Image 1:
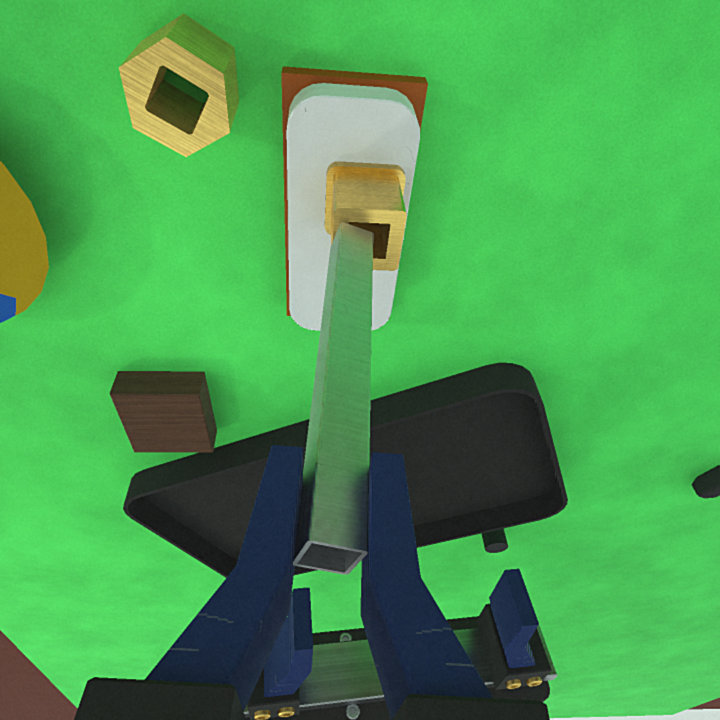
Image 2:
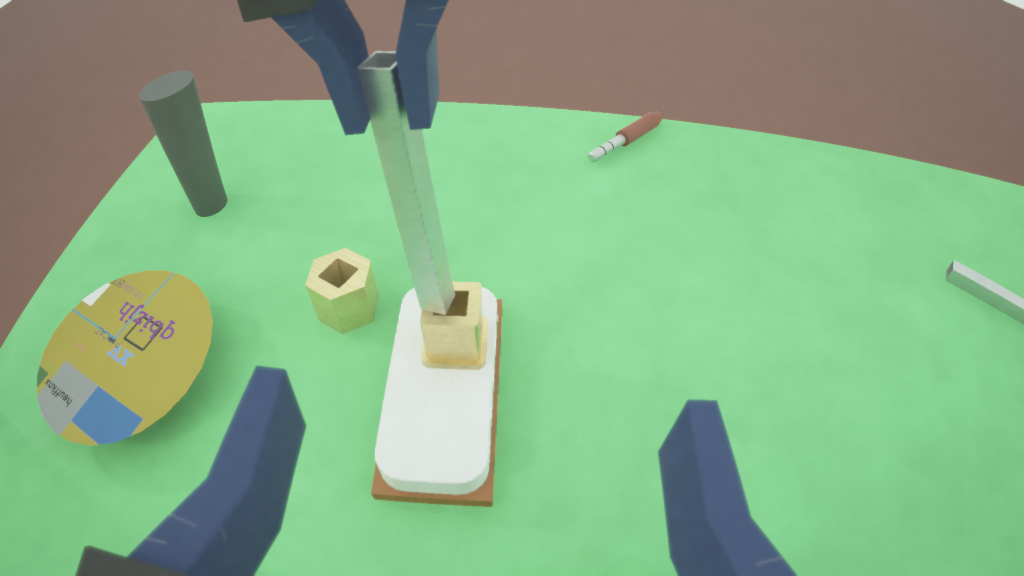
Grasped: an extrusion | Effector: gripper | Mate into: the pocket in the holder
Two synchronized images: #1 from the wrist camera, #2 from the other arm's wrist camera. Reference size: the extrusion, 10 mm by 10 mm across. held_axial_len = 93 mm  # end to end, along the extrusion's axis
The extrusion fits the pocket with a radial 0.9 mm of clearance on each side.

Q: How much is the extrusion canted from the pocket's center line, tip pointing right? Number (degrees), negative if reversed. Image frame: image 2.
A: +4
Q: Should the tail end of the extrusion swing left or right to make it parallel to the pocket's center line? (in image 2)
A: right
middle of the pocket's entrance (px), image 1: (367, 241)
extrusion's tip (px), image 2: (437, 301)
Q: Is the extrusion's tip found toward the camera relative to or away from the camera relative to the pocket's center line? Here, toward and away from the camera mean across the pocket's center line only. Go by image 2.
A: away
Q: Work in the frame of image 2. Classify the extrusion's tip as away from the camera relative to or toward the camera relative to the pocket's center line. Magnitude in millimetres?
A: away, 1 mm
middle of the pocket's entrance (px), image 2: (451, 302)
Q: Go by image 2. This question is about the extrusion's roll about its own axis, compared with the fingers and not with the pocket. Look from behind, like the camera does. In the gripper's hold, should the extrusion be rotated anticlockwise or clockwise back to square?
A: It should be rotated anticlockwise by 16 degrees.
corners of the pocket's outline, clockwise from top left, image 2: (436, 289), (469, 290), (466, 316), (432, 315)
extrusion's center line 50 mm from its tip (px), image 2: (411, 191)
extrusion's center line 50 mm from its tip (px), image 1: (342, 366)
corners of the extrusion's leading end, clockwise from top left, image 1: (340, 221), (374, 233), (361, 260), (329, 249)
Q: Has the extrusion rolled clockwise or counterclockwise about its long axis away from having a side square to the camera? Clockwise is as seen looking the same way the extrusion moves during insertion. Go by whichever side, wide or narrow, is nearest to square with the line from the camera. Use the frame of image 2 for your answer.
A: clockwise
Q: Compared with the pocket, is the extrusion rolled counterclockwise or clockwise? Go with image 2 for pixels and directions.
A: clockwise
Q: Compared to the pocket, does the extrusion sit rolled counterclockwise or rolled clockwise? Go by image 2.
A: clockwise
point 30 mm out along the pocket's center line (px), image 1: (375, 307)
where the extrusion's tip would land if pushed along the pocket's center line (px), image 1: (351, 240)
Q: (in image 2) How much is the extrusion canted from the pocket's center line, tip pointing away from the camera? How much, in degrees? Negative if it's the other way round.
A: -1
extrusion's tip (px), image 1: (351, 241)
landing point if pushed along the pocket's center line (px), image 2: (438, 302)
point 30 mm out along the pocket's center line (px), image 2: (445, 241)
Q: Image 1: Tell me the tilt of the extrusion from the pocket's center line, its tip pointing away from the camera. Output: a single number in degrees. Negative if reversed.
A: +1
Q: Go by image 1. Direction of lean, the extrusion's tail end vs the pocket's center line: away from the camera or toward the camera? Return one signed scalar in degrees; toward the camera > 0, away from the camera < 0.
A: +1
